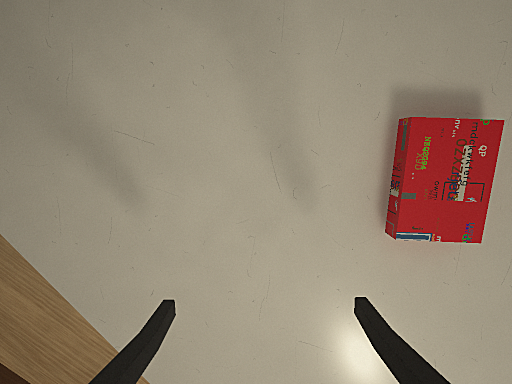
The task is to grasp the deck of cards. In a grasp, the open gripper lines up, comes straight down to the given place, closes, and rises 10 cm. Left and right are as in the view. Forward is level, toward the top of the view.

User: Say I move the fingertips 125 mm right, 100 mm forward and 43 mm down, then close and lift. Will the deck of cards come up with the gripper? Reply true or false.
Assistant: true
